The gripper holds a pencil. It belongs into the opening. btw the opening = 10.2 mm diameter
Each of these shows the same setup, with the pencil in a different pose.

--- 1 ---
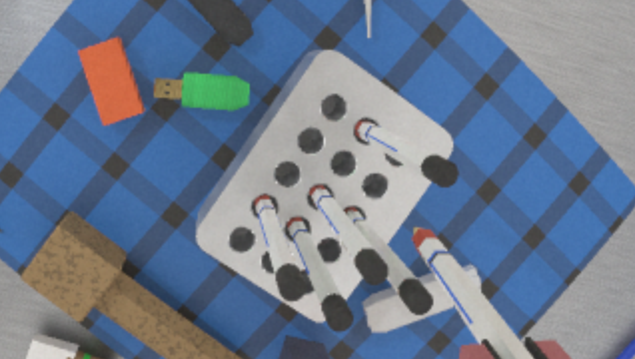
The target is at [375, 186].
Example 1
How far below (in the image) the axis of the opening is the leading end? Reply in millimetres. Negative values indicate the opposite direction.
3

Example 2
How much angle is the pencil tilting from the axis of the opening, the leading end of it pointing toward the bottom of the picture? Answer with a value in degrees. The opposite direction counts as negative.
0
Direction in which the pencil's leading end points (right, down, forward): [0.09, -0.20, 0.98]

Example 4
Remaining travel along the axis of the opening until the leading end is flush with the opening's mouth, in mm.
Hard to tell at this size: roughly 36 to 67 mm. A closer look would settle it.

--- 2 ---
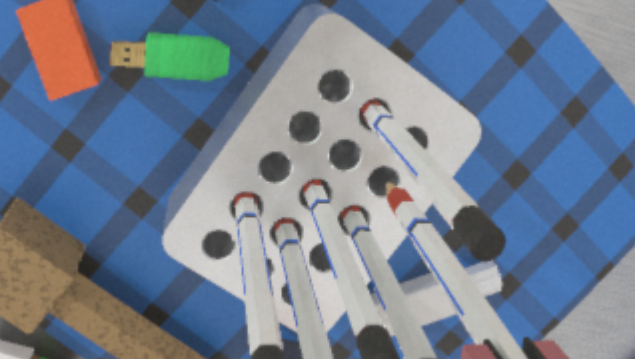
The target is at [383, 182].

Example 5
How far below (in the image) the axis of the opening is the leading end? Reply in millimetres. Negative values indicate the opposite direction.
-1

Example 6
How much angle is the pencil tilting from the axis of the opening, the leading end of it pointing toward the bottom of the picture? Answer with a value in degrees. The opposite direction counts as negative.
0
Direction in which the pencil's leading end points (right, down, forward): [0.00, -0.34, 0.94]
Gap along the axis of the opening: 4 mm

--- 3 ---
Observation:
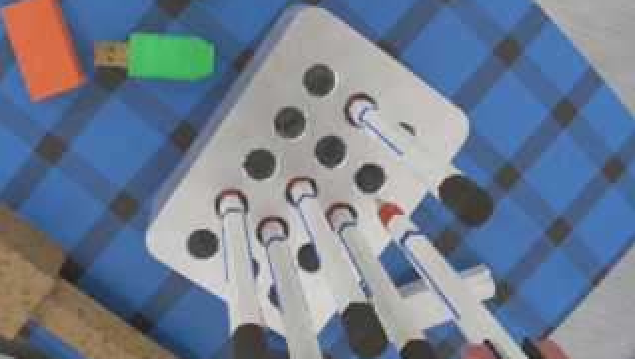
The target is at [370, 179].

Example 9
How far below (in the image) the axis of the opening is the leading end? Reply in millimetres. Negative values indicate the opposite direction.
7

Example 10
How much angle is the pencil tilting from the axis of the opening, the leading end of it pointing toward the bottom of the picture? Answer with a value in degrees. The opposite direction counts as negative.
0
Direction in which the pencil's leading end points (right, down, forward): [-0.02, -0.29, 0.96]
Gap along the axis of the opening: 0 mm

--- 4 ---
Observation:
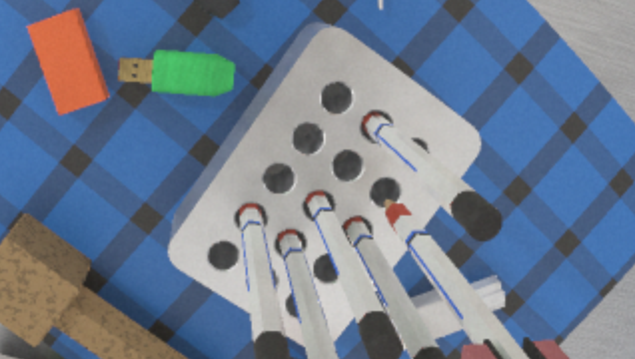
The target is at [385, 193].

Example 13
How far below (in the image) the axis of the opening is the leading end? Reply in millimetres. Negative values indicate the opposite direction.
0

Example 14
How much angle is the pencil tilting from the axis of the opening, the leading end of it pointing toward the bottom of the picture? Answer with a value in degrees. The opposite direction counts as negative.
-1
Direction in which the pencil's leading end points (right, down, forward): [0.00, -0.29, 0.96]
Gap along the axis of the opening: 6 mm

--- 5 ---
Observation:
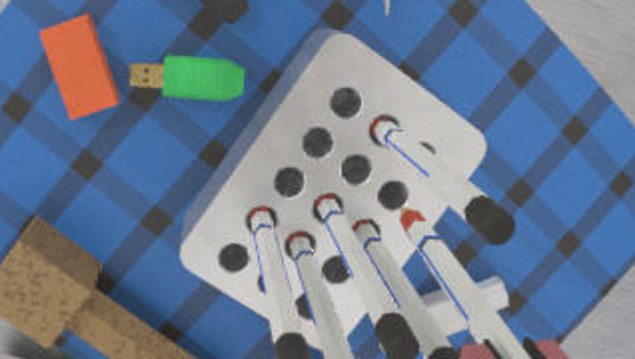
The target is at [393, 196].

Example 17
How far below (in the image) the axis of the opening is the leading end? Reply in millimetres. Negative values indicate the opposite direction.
0

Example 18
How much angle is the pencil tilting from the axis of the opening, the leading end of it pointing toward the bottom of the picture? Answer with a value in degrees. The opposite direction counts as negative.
1
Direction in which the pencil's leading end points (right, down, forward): [0.05, -0.27, 0.96]
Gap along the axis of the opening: 11 mm

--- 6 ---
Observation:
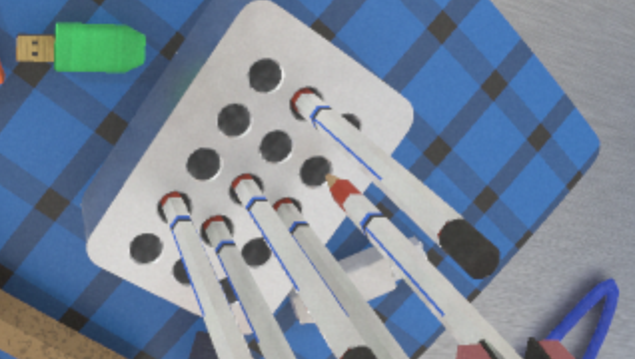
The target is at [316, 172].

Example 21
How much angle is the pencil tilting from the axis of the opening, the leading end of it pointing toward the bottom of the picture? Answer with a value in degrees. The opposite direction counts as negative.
2
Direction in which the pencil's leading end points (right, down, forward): [-0.18, -0.37, 0.91]
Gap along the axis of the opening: 1 mm

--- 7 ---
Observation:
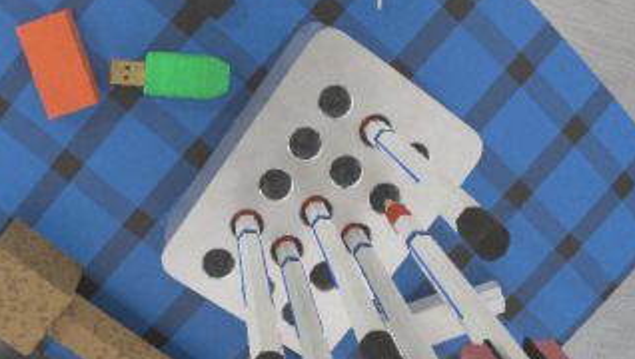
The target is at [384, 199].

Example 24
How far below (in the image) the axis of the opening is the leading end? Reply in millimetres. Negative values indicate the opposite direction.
0

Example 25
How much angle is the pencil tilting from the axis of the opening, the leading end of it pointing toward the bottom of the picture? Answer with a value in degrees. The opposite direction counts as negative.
0
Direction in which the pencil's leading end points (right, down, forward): [0.00, -0.29, 0.96]
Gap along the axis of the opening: 0 mm

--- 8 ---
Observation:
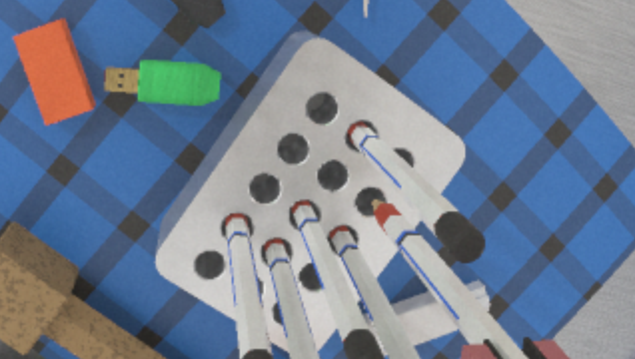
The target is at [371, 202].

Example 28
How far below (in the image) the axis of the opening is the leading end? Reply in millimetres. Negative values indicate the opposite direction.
-4

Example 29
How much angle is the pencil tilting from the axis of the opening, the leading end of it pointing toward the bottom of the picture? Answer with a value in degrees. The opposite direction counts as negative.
0
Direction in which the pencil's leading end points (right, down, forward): [-0.03, -0.29, 0.96]
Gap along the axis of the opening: 8 mm
